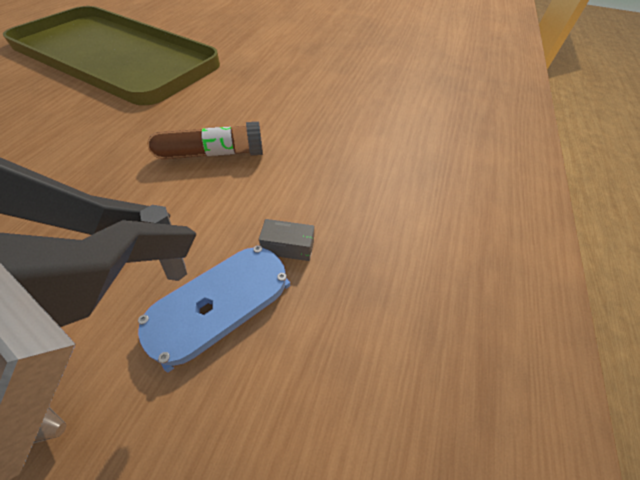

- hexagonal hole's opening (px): [204, 306]
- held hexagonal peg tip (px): [176, 272]
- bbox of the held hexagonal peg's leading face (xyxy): [166, 264, 187, 281]
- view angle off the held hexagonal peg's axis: 37°
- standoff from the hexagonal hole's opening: 40 mm
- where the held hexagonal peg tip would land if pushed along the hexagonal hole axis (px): [204, 313]
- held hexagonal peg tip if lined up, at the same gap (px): [177, 264]

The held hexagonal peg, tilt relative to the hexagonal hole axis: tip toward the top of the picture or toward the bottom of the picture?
down

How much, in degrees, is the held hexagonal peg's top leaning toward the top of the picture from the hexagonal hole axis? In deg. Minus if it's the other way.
4

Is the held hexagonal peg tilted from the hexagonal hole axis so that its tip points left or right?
left

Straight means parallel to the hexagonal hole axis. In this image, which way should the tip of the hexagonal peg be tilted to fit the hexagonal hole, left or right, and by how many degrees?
Right, 5 degrees

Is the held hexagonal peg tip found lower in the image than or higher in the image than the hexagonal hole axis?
lower

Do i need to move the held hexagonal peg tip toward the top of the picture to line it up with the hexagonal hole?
yes

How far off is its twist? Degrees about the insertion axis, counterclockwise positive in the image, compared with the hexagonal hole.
+14

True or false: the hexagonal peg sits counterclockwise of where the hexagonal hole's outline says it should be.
True.
